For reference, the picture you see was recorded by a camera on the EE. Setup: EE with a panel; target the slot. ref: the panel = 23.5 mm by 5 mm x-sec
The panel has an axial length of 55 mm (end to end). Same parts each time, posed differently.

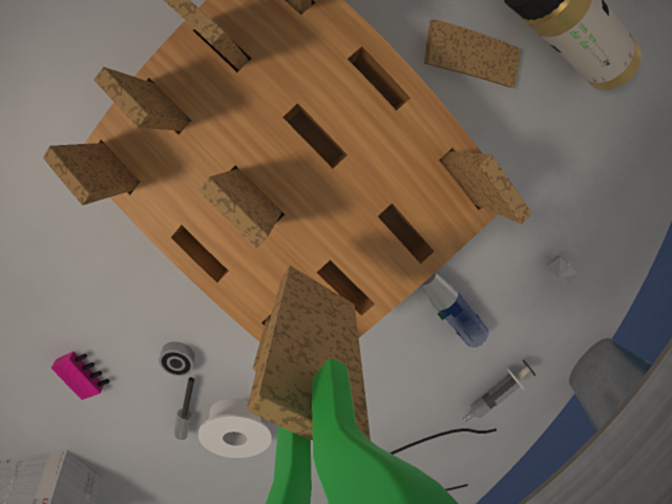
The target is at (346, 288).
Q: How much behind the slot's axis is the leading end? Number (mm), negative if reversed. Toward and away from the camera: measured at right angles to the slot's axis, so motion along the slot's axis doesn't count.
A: -12
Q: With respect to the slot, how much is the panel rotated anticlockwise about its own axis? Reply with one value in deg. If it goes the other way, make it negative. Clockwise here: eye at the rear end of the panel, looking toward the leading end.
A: 12

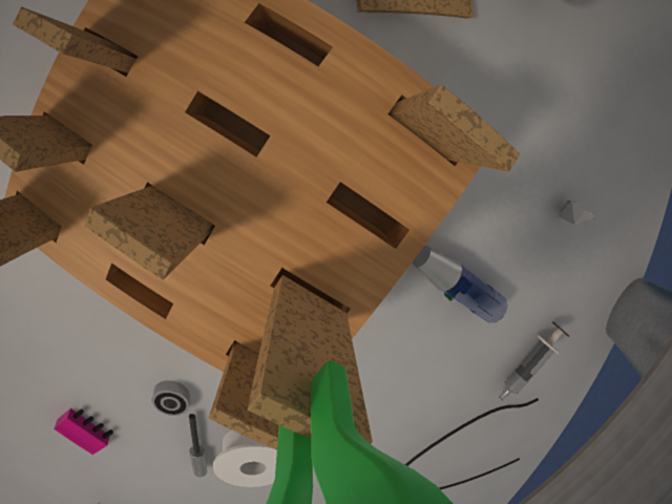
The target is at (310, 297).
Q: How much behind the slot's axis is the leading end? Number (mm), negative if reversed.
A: 0
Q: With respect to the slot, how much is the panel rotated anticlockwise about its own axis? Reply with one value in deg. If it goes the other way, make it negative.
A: 0

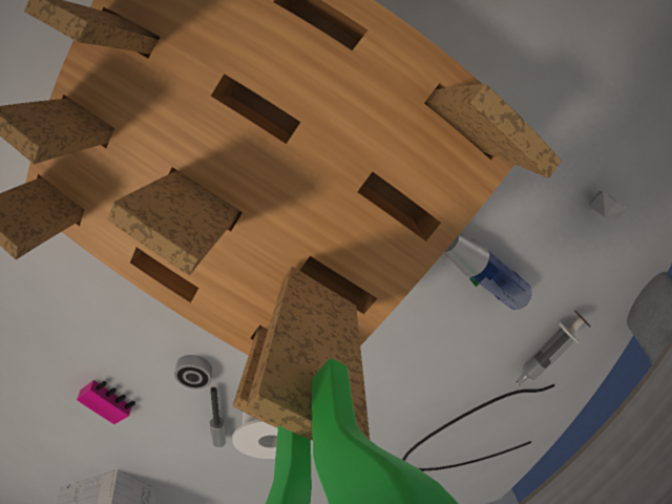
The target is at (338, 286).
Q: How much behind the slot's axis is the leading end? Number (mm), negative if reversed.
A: 1
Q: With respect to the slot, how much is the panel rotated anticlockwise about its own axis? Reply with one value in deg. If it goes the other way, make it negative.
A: 0

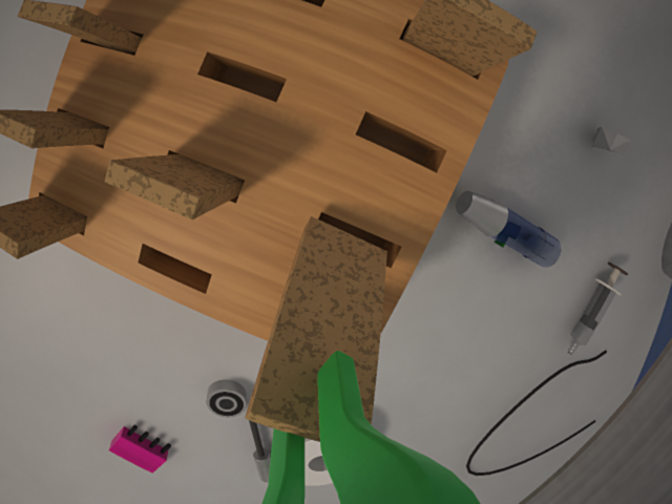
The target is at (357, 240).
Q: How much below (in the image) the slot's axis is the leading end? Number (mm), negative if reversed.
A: -2
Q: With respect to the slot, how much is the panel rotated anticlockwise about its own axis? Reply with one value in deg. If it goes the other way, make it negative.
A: -4

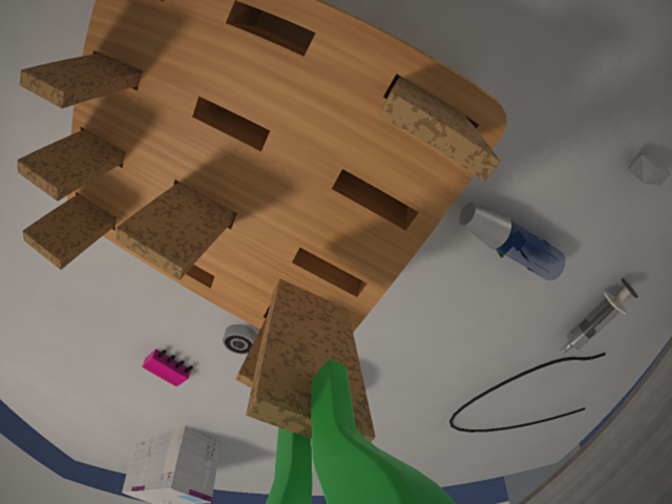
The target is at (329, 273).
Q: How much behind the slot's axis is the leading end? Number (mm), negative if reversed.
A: 1
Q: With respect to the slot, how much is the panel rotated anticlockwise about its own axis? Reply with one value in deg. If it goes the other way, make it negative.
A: 0

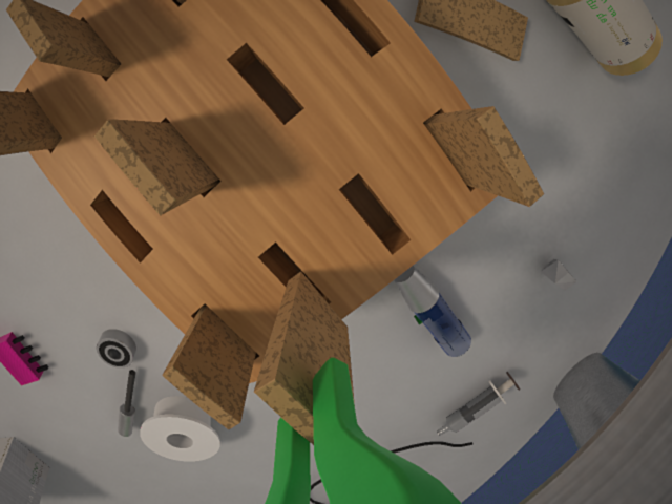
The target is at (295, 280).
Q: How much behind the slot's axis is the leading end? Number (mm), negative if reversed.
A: 7
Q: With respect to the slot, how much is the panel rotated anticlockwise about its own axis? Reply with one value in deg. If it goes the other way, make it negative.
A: -2

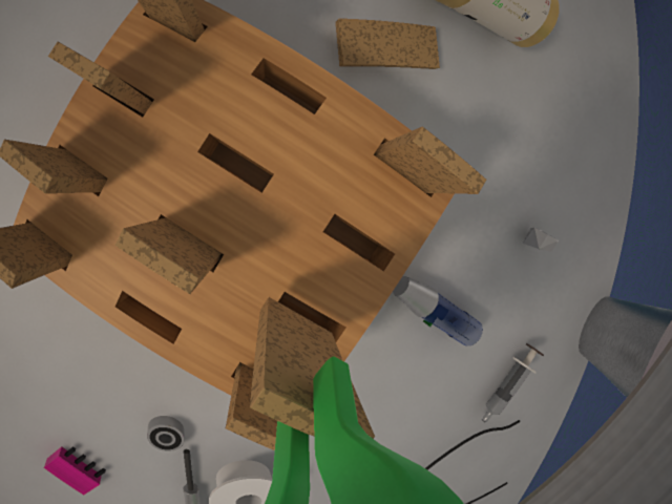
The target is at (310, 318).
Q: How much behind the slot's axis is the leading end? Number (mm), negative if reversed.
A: -4
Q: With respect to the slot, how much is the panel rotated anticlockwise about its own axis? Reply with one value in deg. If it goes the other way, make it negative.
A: 0

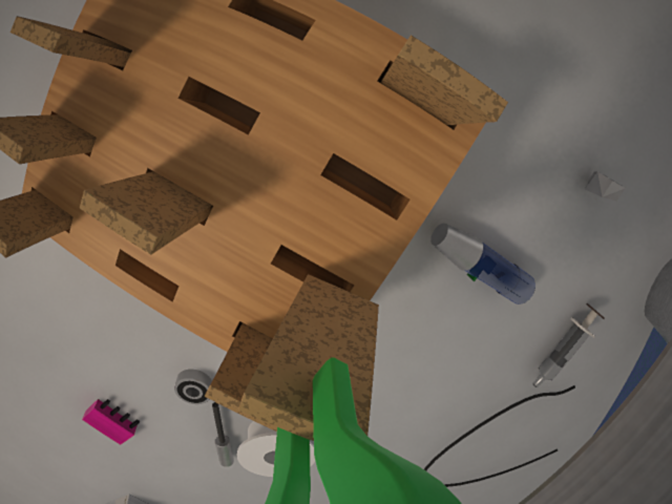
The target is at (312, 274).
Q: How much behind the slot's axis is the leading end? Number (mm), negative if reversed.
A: 5
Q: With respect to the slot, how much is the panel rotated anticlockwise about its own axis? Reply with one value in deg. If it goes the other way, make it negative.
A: 8
